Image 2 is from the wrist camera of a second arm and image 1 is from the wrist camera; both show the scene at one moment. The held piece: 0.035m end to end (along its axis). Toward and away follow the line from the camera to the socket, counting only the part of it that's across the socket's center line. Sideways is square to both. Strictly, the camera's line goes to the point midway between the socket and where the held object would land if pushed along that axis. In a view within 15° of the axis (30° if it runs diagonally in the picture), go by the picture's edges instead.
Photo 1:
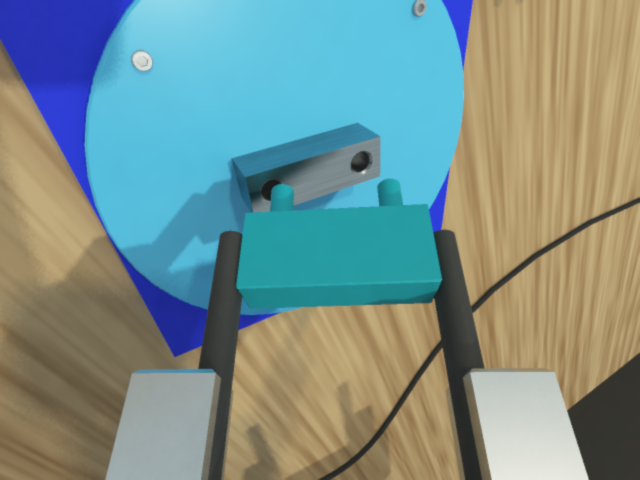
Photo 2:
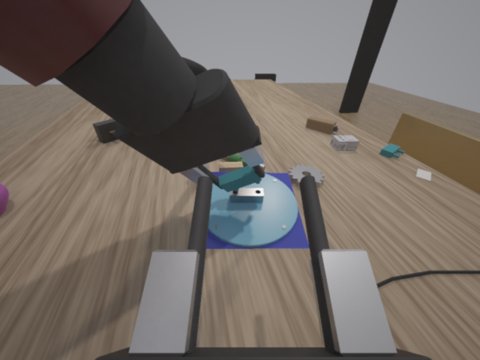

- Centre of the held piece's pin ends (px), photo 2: [247, 185]
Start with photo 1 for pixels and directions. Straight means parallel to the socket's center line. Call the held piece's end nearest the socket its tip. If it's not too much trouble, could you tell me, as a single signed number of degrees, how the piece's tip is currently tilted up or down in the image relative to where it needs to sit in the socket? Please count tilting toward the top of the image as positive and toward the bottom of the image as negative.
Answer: +33°
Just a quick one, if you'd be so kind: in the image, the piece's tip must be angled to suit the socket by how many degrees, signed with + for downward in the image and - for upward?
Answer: +33°
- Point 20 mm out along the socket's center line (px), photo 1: [350, 206]
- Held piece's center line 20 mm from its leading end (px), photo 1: [336, 245]
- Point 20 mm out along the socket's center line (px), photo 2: [247, 180]
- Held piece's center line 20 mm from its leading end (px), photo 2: [241, 179]
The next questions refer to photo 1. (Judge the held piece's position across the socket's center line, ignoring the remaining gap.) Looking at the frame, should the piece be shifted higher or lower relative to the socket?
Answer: Lower
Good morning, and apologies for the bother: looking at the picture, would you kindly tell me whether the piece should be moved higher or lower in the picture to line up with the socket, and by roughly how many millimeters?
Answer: Lower, by 1 mm
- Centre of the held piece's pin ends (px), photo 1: [335, 187]
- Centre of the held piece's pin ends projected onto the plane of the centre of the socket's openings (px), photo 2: [247, 191]
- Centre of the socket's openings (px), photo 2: [246, 191]
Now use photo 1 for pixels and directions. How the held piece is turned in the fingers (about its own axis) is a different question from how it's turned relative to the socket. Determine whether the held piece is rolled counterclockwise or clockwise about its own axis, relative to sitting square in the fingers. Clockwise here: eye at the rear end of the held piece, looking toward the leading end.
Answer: Counterclockwise
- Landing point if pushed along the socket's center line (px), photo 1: [320, 173]
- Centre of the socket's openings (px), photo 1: [318, 176]
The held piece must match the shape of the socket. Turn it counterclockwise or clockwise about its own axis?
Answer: Clockwise
